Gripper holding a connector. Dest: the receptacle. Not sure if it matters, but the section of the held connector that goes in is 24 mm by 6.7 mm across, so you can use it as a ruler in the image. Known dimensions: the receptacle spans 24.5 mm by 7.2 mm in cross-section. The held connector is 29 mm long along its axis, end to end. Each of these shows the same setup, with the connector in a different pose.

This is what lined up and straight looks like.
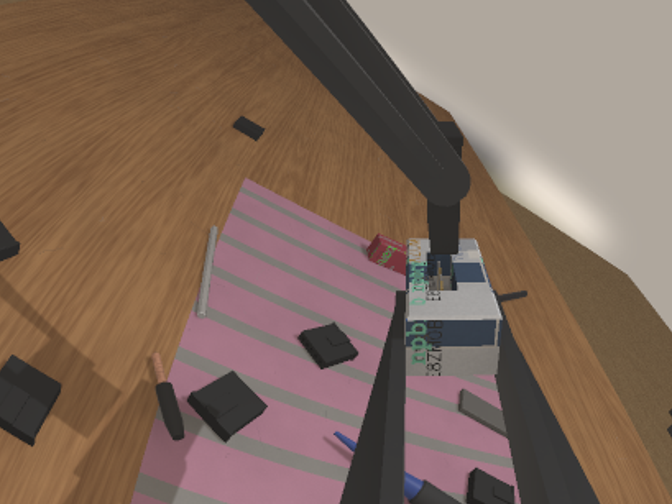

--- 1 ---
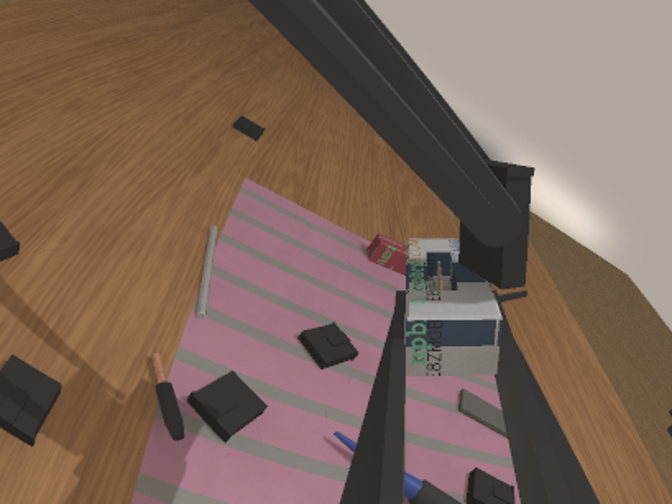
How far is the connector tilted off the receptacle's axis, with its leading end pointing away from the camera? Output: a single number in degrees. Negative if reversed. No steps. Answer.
-8
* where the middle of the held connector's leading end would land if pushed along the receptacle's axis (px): (489, 280)

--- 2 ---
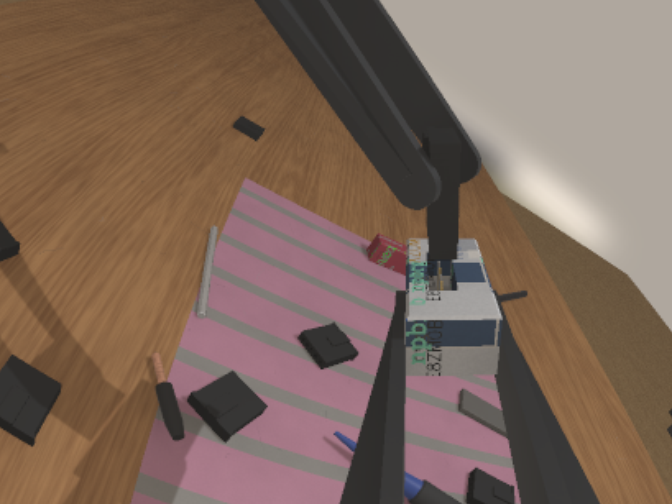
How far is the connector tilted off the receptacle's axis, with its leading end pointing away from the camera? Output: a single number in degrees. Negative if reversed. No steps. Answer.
0
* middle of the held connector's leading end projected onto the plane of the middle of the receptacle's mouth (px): (440, 269)

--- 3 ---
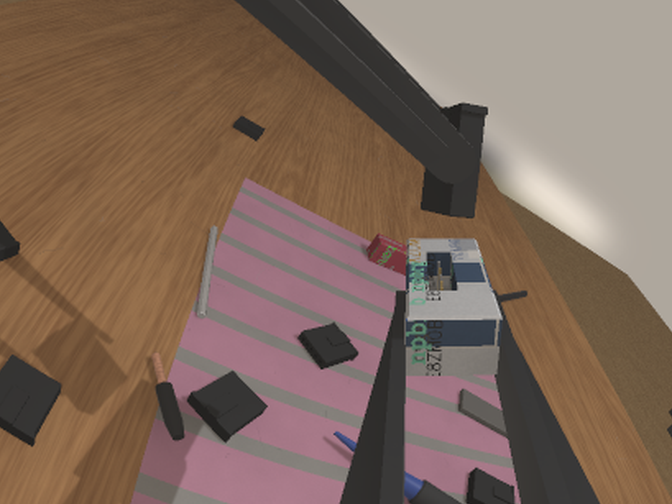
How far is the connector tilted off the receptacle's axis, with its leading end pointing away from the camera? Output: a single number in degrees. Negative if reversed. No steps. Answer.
-16
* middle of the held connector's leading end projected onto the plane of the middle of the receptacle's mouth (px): (443, 259)

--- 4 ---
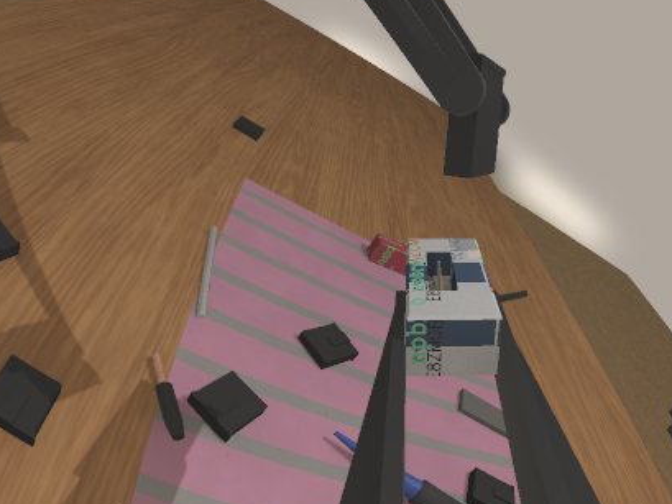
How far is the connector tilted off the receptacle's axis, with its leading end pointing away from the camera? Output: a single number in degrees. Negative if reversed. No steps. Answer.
-9
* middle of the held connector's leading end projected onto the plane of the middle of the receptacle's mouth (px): (467, 269)

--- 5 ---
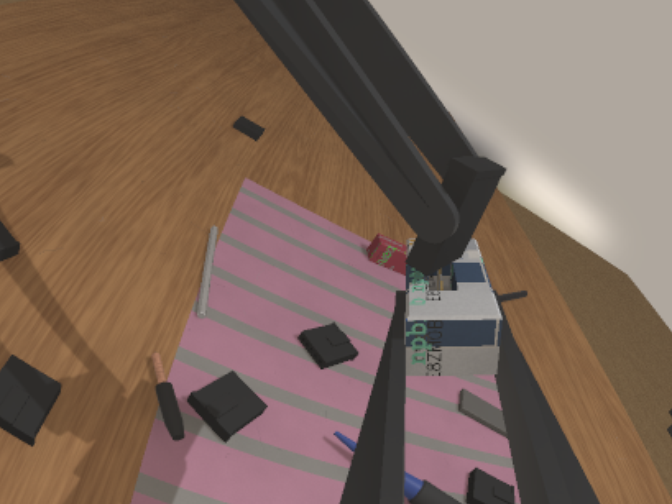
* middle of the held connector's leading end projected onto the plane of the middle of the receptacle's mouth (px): (434, 271)

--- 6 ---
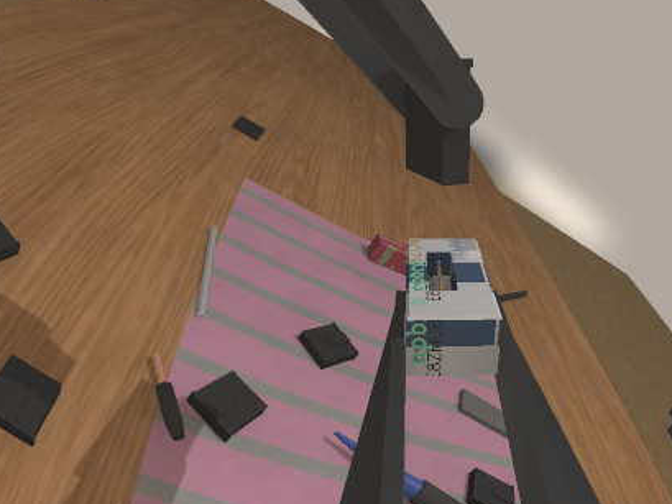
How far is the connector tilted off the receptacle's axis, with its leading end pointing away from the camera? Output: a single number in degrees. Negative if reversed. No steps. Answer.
-3
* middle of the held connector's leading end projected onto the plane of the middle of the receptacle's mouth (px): (433, 272)

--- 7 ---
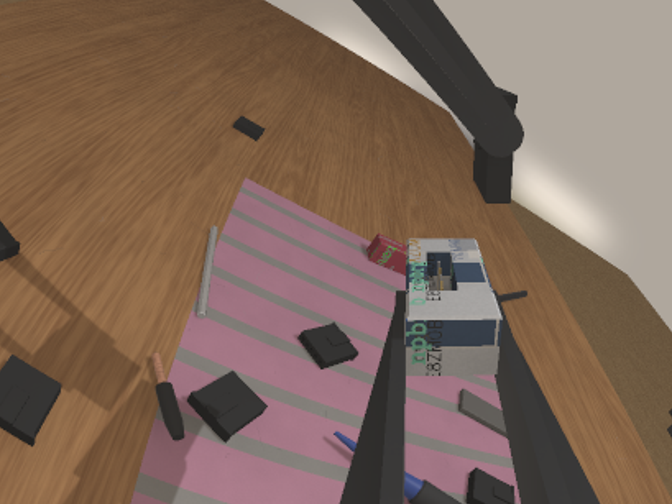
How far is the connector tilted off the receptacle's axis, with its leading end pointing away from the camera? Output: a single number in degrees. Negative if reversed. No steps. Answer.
1
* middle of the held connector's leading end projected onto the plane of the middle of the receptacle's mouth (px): (487, 250)
